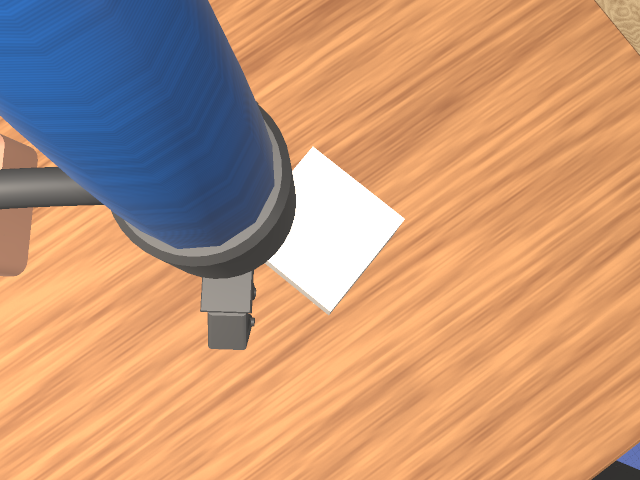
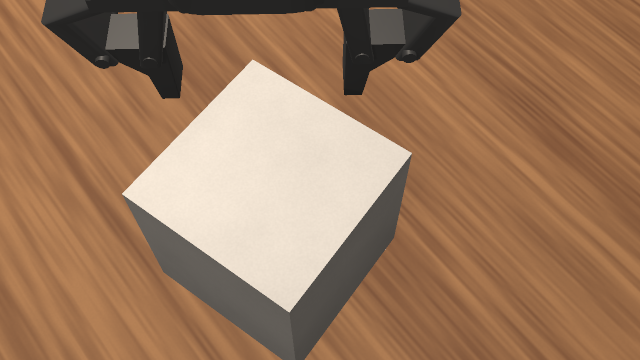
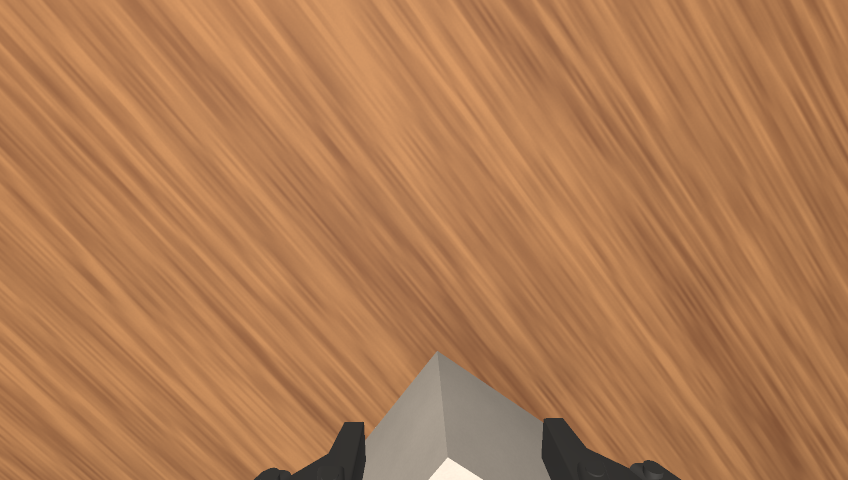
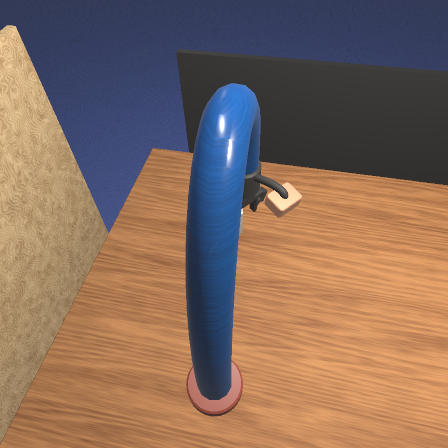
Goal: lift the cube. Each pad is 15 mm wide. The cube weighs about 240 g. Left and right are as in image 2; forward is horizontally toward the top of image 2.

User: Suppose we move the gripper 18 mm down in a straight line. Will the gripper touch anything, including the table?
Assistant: No
